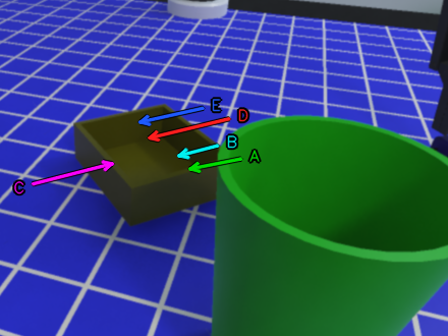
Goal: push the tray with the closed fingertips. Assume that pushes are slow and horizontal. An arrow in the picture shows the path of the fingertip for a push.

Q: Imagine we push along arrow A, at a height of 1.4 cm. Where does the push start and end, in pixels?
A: From (240, 158) to (190, 168)

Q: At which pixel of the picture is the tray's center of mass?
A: (149, 163)

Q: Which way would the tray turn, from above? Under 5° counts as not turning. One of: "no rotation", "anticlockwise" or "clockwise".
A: clockwise
